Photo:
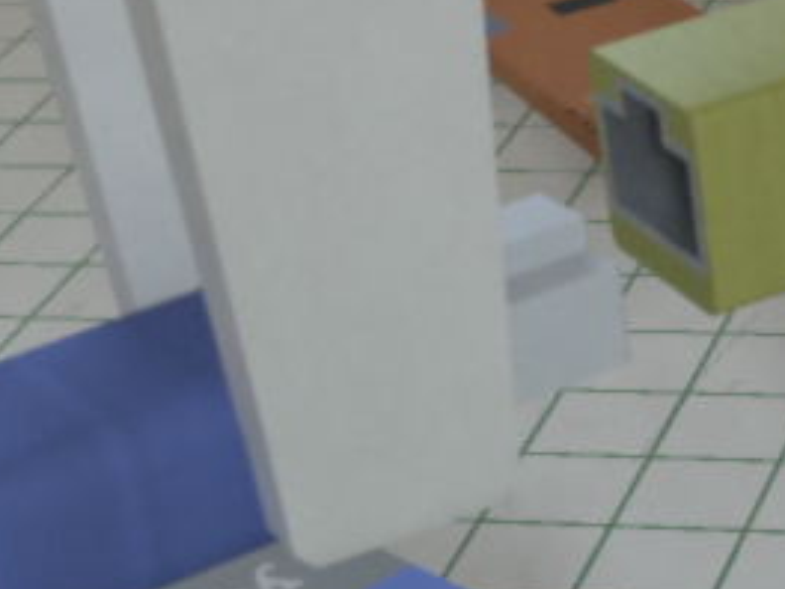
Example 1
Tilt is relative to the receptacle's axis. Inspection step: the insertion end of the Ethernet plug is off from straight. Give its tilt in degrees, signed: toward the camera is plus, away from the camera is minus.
-7°
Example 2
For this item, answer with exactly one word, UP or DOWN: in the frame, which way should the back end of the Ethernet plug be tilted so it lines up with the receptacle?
UP
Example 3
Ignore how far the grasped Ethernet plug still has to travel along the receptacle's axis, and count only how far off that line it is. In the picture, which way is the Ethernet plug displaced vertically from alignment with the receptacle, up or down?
Down
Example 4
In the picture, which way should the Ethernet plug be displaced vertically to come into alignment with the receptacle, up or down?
Up
